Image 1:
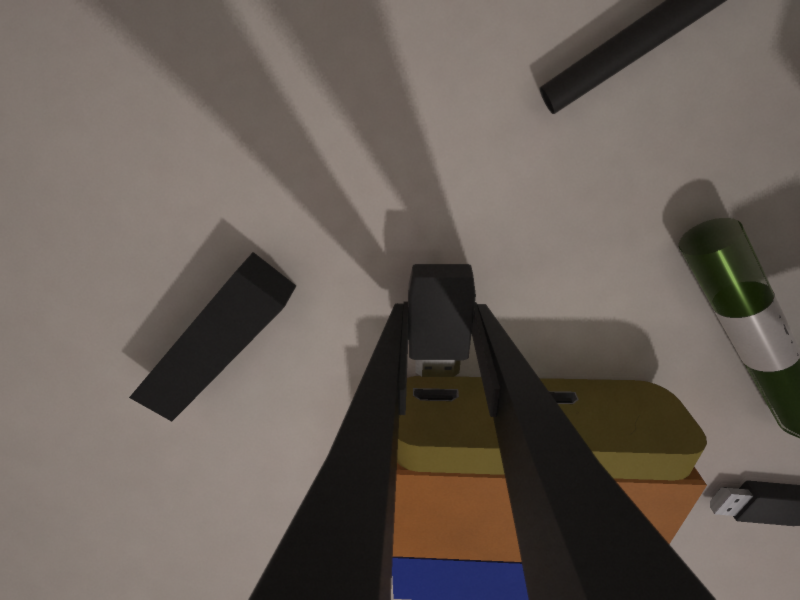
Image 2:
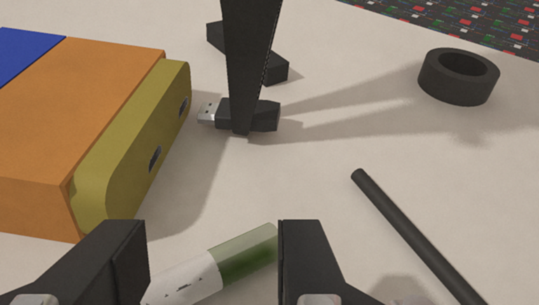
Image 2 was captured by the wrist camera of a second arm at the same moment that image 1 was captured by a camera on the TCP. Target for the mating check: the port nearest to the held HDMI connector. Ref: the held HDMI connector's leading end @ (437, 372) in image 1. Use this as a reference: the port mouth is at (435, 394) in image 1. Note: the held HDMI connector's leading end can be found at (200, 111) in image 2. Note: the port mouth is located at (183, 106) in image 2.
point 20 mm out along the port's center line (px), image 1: (437, 346)
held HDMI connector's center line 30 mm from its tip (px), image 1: (441, 296)
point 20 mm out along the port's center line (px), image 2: (223, 112)
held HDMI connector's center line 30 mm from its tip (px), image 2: (261, 115)
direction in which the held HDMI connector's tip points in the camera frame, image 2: [-0.99, -0.08, 0.10]
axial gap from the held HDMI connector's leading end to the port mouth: 8.7 mm
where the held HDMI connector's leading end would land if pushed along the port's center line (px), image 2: (183, 108)
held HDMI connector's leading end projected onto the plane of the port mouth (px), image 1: (436, 392)
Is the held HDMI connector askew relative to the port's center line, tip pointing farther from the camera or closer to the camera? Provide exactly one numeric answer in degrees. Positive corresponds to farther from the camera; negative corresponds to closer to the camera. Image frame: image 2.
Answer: +3
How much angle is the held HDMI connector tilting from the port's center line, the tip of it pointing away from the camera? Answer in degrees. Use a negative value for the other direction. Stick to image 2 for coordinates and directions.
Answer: +3
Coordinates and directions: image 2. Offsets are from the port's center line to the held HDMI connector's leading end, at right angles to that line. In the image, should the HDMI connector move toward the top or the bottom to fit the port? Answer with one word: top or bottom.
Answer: top
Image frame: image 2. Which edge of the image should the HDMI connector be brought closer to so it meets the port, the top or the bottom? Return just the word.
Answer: top
